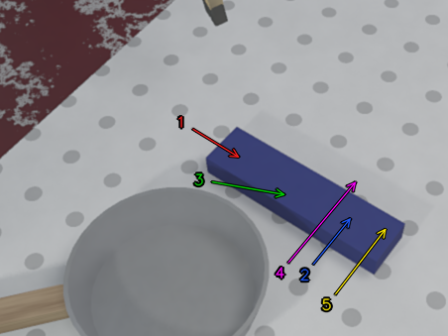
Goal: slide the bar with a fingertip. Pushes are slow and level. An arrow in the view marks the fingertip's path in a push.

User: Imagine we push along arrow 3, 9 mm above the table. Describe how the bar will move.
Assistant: It slides, and turns clockwise by about 15° (seen from above).
